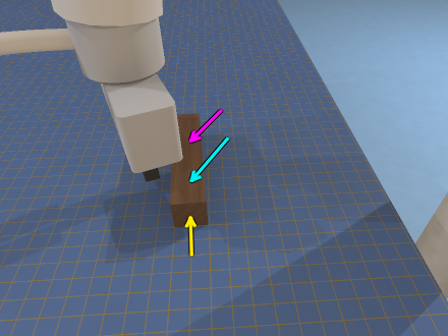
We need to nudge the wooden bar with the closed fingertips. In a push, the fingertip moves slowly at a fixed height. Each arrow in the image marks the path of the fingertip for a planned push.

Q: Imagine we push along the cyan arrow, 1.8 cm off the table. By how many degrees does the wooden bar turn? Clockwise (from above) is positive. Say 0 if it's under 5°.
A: 8
